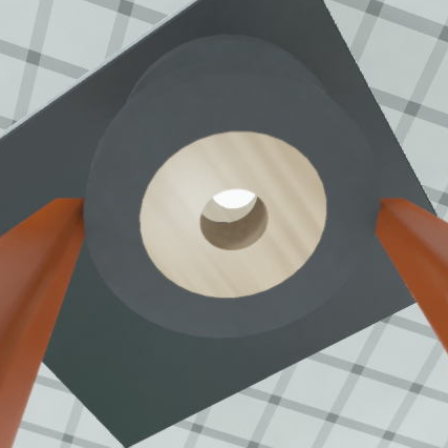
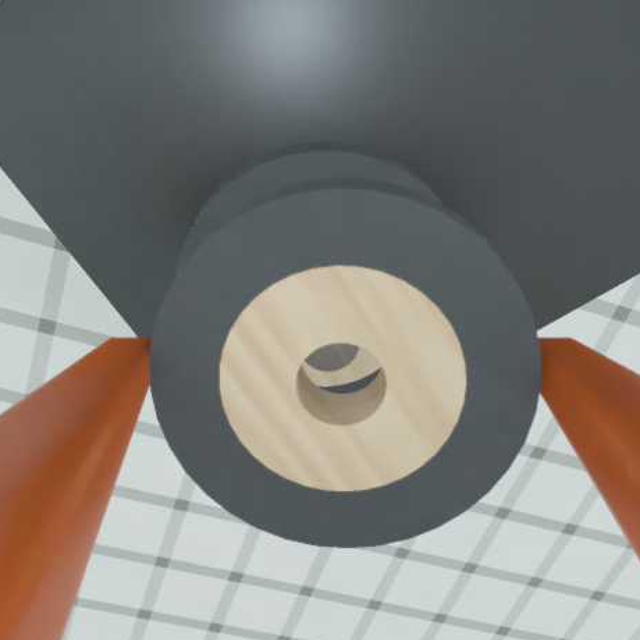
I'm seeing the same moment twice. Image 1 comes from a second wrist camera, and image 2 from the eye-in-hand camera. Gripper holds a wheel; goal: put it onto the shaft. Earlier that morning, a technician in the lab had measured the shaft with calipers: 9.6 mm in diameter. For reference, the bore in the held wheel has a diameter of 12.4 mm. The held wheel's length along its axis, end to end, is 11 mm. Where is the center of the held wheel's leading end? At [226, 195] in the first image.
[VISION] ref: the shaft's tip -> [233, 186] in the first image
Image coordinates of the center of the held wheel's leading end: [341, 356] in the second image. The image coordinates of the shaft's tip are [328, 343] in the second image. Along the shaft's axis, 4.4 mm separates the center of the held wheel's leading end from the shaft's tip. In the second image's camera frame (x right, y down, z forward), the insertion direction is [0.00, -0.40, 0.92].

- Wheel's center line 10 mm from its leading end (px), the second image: [341, 383]
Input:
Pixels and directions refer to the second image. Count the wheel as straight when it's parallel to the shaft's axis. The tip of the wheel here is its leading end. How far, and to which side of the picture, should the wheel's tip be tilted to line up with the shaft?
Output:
4° to the left
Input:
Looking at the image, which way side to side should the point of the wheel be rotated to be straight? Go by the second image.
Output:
Left
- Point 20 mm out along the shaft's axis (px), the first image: [241, 231]
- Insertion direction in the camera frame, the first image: [0.00, -0.40, 0.92]
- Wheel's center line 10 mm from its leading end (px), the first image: [233, 219]
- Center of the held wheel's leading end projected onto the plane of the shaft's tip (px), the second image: [339, 344]
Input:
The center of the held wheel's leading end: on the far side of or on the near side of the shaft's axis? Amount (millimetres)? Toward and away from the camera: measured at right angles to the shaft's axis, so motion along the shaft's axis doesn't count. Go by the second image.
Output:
0 mm
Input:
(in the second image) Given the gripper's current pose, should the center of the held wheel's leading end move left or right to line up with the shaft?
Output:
Left
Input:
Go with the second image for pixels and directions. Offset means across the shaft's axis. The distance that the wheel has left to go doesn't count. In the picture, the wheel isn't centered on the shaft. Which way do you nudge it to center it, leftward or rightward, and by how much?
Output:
Leftward, 2 mm
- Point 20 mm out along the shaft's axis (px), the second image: [336, 405]
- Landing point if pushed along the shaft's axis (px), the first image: [225, 186]
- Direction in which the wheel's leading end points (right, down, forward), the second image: [0.08, -0.35, 0.93]
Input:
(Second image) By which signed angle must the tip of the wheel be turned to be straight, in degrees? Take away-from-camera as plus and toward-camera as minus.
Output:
-3°
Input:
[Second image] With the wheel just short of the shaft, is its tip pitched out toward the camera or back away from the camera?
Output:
Back away from the camera
